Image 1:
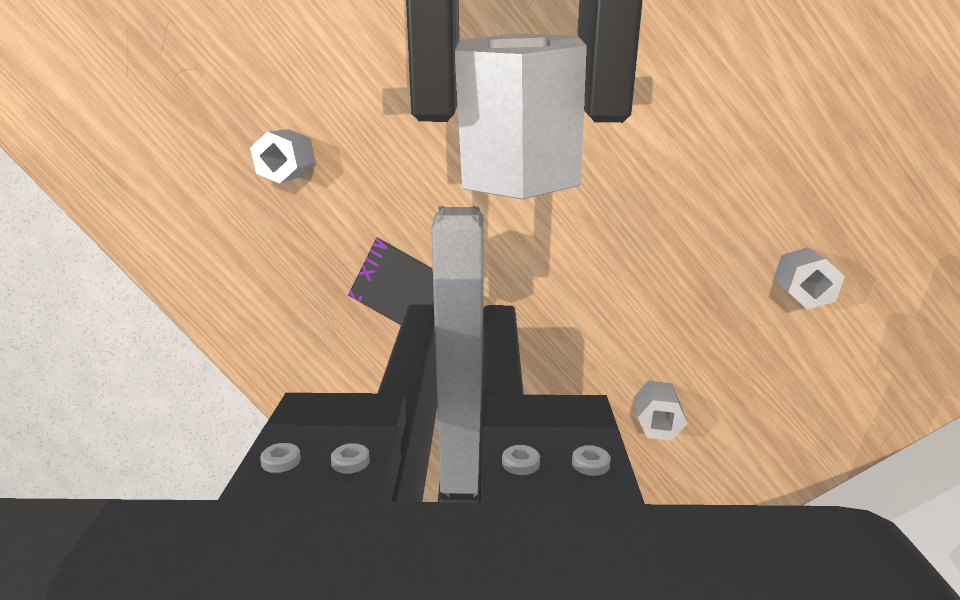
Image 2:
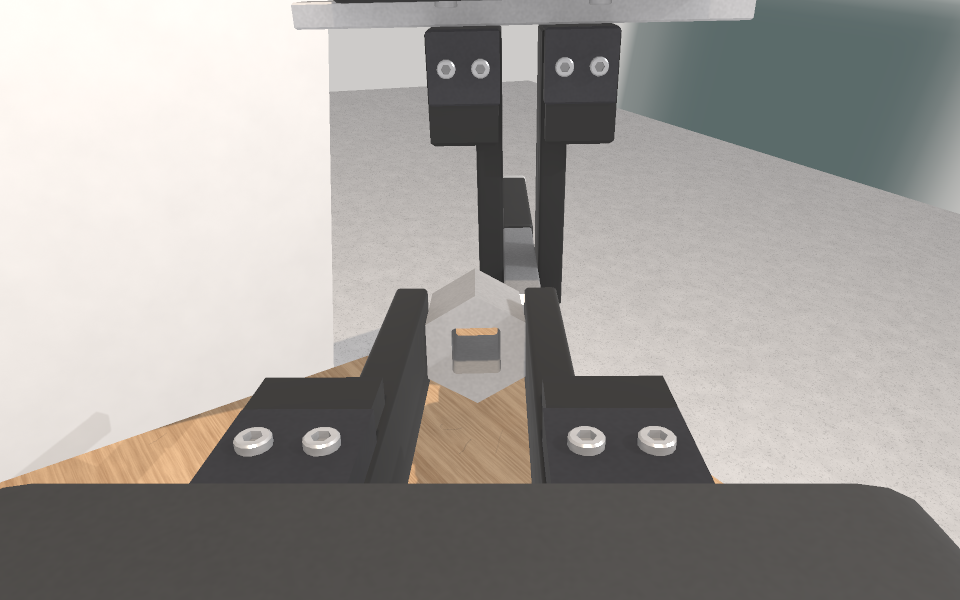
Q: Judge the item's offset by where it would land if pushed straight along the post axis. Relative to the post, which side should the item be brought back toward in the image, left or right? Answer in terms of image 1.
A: Left

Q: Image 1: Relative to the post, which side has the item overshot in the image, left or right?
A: Right

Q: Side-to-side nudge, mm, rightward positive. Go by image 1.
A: -11.3 mm

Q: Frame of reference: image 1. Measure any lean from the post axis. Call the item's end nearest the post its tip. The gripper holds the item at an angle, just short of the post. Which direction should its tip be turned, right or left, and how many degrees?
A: Left, 2 degrees

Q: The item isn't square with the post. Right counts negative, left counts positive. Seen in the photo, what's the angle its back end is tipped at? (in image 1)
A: 2°

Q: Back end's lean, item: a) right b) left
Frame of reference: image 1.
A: b

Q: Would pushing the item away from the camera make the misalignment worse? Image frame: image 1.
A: No

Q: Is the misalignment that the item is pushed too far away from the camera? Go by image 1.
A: No

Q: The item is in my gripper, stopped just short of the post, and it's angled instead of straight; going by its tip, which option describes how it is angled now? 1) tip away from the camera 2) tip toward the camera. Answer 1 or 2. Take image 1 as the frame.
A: 1
